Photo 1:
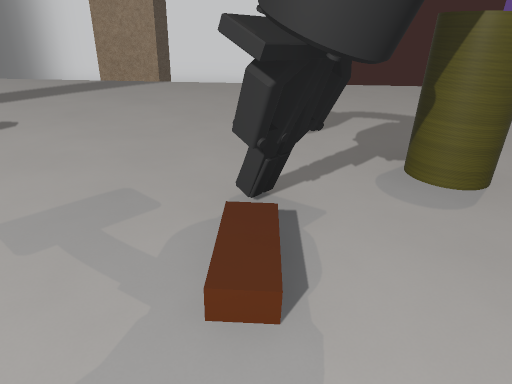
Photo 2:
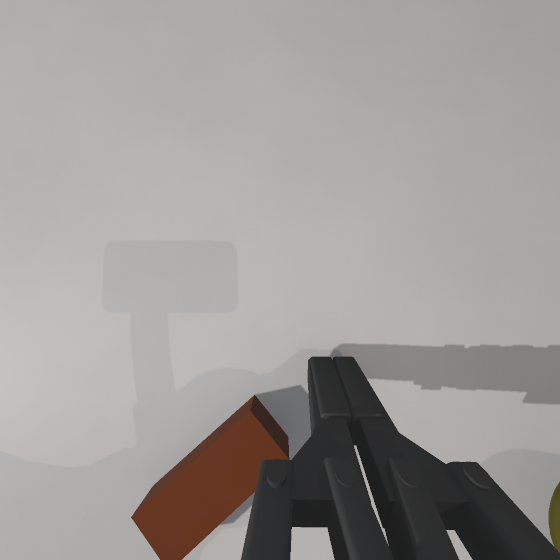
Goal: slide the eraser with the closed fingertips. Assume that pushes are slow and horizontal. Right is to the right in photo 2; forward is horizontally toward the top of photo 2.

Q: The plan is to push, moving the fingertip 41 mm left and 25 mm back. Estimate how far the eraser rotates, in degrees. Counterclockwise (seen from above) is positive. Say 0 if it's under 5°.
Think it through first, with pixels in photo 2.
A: The push goes from [330, 368] to [233, 431].
In photo 2, it goes mostly left.
The center of mass is at [216, 473].
The push's line passes above the center of mass.
Pushing left, above the center of mass, turns it counterclockwise.
Answer: 14

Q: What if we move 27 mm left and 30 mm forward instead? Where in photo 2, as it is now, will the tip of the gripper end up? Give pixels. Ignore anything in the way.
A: [268, 299]

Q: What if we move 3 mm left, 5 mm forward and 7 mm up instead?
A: [328, 360]
